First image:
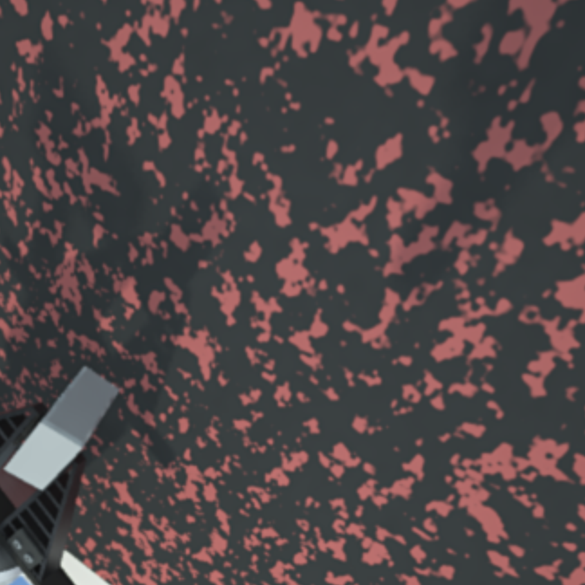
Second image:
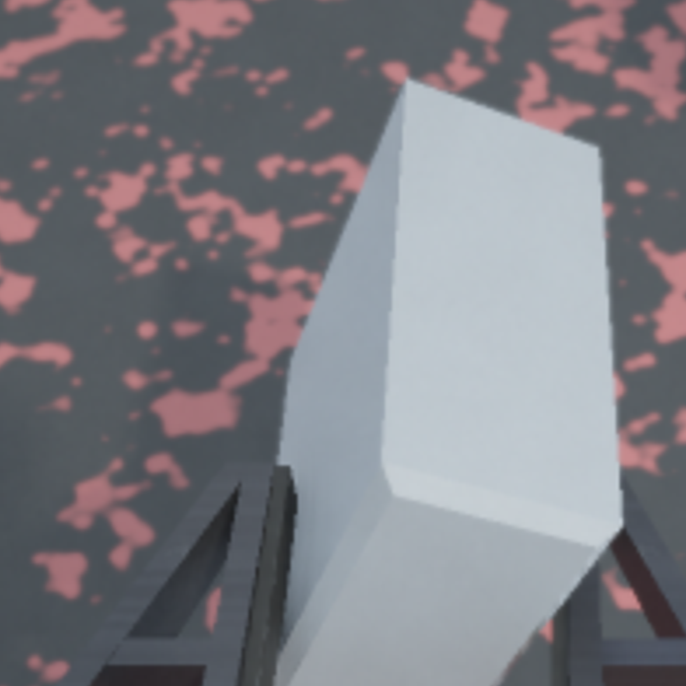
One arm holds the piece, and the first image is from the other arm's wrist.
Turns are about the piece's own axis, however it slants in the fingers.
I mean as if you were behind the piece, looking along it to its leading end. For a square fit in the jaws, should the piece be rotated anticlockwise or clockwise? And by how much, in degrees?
24° anticlockwise
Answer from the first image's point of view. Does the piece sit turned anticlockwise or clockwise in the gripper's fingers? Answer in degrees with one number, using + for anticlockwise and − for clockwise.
24
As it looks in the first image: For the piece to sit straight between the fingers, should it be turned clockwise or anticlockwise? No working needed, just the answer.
clockwise
